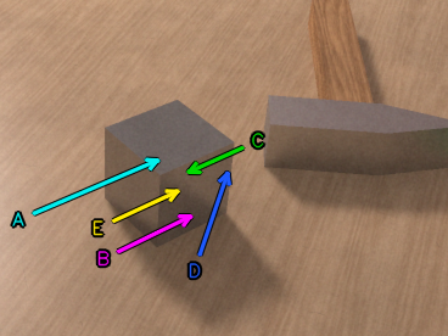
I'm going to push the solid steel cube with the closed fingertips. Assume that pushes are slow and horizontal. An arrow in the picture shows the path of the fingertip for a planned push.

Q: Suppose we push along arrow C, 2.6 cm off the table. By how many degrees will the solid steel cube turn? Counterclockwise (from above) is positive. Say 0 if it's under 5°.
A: -30
